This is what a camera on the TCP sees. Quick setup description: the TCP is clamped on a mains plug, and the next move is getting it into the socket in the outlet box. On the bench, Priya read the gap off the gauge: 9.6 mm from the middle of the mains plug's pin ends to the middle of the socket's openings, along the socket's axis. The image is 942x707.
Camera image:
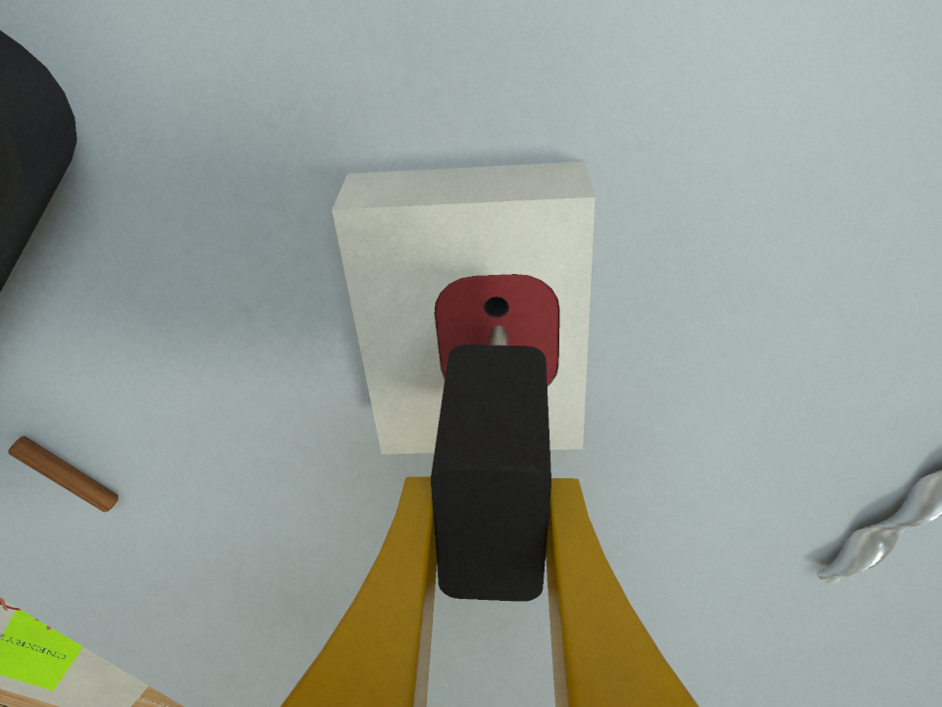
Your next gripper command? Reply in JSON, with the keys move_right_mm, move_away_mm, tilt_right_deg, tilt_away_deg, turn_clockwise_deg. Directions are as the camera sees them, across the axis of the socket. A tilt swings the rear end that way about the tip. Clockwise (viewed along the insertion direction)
{"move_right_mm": 0.0, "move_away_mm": -0.3, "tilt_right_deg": 2, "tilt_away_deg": 0, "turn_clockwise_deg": -3}

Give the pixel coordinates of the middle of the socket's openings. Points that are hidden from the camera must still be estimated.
(498, 340)

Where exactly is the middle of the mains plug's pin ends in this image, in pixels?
(498, 366)

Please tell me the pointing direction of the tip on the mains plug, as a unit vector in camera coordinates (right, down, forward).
[0.06, -0.61, 0.79]

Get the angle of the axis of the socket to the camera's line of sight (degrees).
36.2

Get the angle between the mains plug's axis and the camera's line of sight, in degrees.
38.3

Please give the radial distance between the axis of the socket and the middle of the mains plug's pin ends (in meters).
0.0003
